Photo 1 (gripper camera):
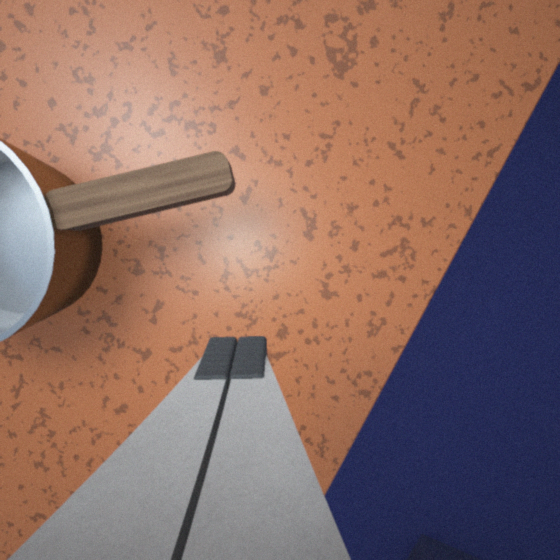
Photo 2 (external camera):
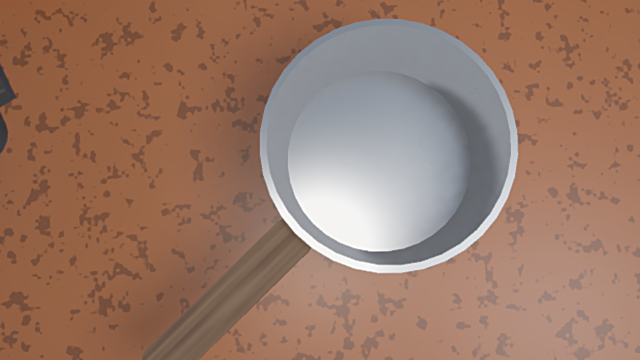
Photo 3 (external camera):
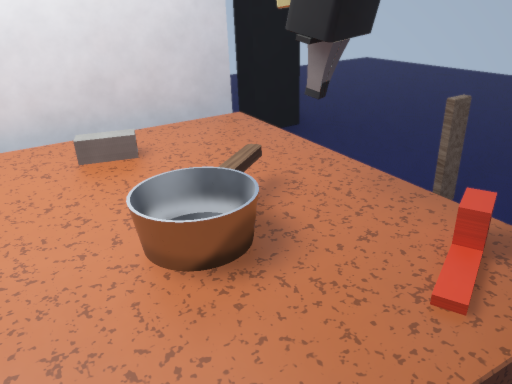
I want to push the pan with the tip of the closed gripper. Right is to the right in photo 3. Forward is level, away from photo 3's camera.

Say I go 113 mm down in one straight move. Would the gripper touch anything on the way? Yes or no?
No
